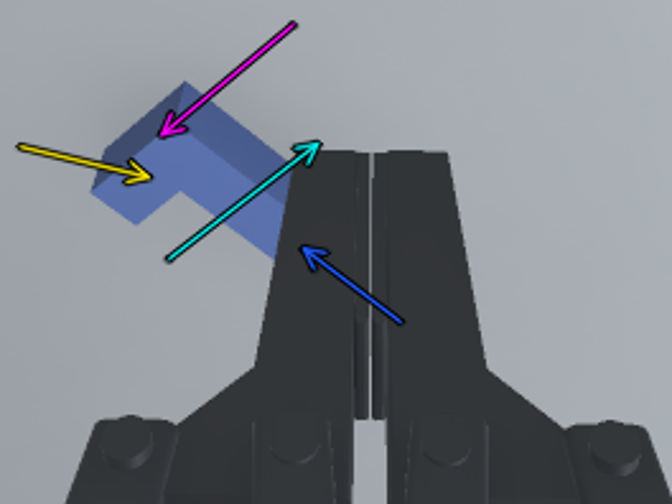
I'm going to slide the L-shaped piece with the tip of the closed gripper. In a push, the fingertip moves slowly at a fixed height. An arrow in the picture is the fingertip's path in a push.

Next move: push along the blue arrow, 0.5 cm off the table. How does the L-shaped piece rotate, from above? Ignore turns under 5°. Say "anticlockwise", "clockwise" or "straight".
straight
